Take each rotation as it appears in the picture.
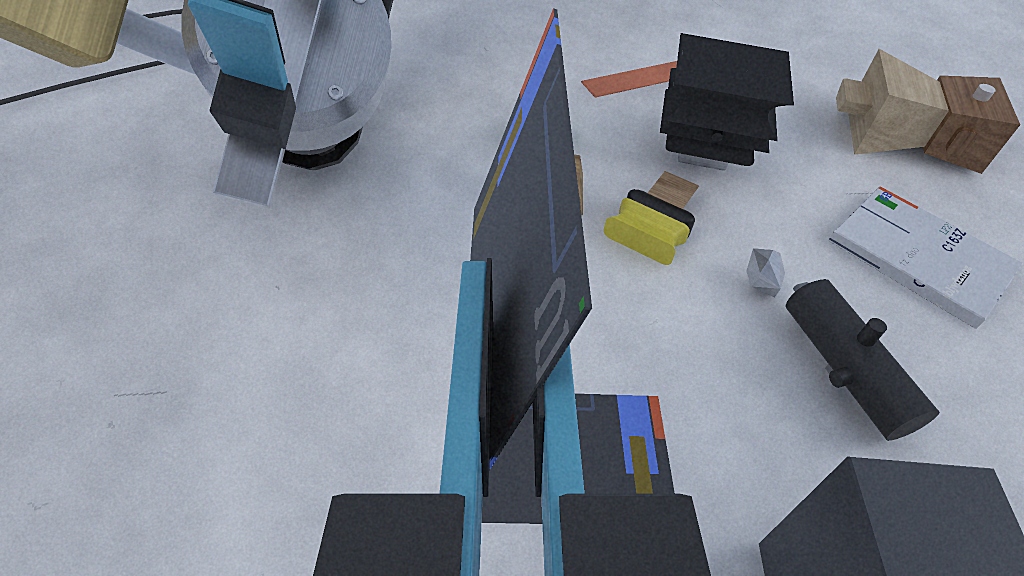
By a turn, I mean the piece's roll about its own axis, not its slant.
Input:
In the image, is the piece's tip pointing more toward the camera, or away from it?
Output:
Away
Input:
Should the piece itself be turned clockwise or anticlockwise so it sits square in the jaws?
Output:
Anticlockwise
